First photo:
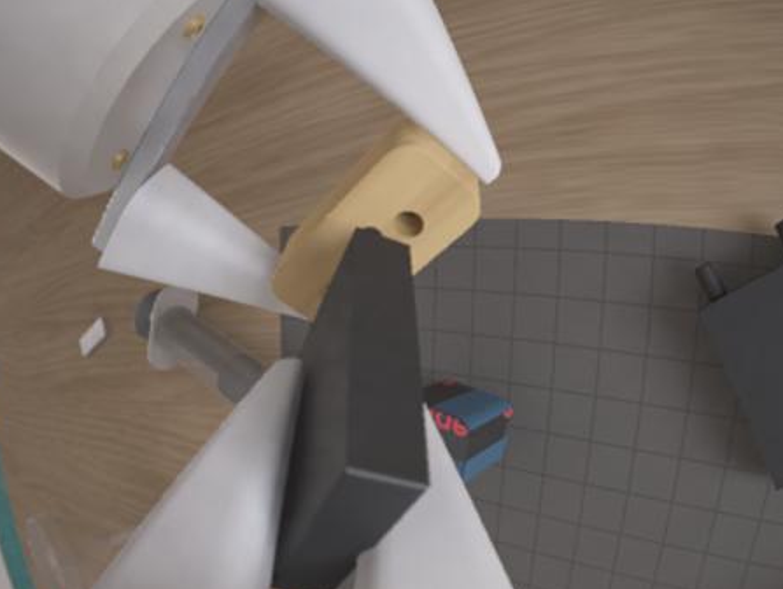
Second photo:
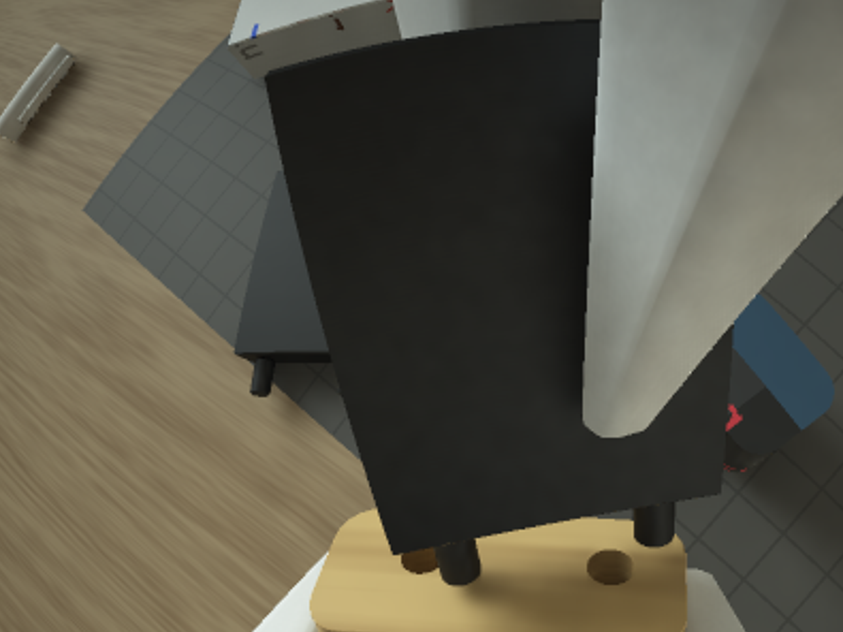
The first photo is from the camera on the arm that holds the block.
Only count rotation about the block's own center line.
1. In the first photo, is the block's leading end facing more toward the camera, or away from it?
away
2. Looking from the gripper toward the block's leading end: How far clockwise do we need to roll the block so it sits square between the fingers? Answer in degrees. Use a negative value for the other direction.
-24
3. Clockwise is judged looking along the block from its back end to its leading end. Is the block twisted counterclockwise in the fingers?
no
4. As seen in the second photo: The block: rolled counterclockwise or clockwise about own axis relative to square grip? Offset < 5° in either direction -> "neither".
clockwise
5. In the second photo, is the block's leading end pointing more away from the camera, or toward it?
away
